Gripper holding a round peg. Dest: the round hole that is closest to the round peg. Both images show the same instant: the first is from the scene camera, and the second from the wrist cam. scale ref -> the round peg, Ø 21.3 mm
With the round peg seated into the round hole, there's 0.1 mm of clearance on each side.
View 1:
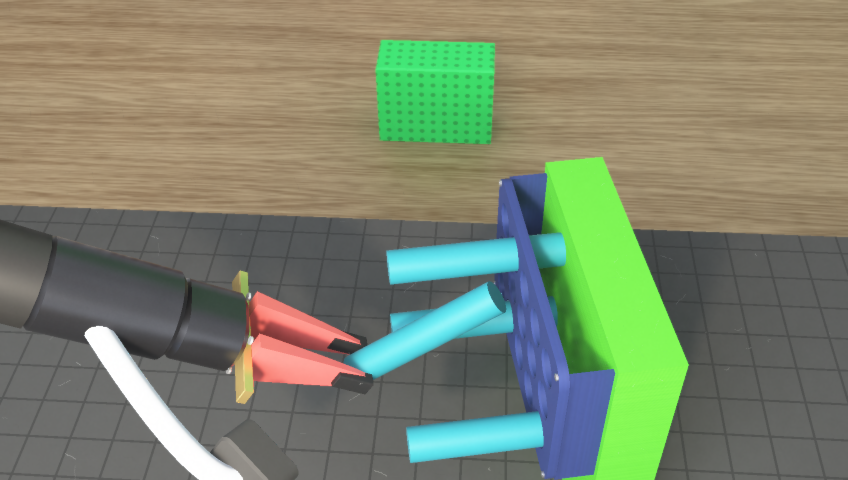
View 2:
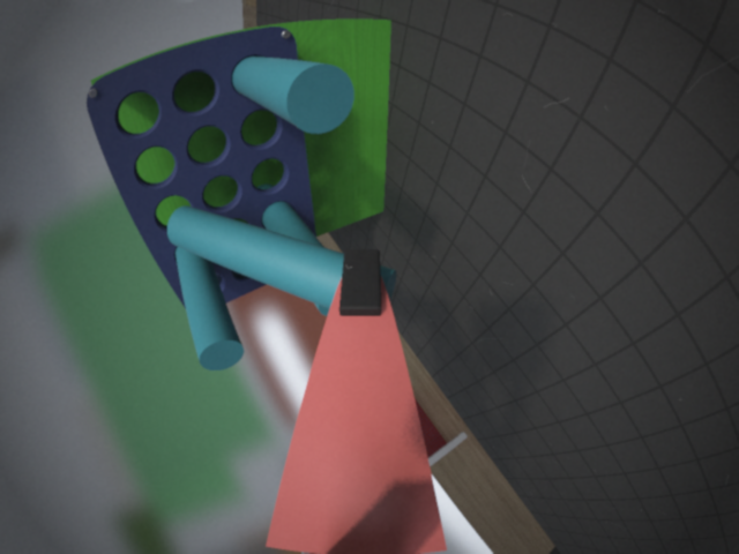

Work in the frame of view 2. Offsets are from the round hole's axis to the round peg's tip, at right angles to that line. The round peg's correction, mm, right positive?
-4.1 mm

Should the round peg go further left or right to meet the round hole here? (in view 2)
left

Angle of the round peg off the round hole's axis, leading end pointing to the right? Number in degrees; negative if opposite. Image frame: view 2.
-34

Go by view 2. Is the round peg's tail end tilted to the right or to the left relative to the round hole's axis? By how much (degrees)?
34° right
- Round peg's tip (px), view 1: (496, 296)
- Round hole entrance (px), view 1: (524, 289)
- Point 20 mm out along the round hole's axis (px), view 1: (491, 292)
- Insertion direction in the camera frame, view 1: [0.99, -0.10, 0.08]
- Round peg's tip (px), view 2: (183, 226)
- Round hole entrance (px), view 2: (174, 214)
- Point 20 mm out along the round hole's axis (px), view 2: (176, 232)
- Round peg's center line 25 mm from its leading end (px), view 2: (214, 237)
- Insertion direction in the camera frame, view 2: [-0.55, -0.62, 0.56]
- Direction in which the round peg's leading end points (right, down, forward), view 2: [-0.92, -0.31, 0.23]
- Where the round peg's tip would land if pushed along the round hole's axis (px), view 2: (180, 211)
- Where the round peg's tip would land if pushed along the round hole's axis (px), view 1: (523, 293)

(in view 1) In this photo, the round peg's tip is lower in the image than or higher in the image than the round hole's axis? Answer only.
Lower

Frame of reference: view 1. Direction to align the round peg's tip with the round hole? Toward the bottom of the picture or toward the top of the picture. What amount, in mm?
2.7 mm up

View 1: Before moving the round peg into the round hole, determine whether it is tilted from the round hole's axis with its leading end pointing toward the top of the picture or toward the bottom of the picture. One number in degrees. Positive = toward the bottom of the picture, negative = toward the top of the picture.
-20
